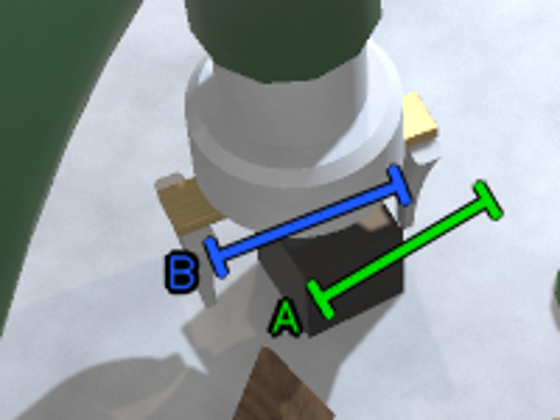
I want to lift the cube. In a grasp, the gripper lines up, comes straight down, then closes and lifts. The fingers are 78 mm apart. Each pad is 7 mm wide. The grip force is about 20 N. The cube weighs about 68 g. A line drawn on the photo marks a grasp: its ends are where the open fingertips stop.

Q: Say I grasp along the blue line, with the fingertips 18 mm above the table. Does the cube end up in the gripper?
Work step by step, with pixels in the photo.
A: Open fingertips: (216, 257) and (399, 185)
Way in: clear.
The fingers overlap it by 24 mm from their tips.
Width at the pads: 42 mm
Once gripped, the pads press on it head-on.
Weight: about 68 g
Center of mass: (329, 245), 17 mm horizontally from the middle of where it's gripped
The pads can hold that.
Answer: Yes.
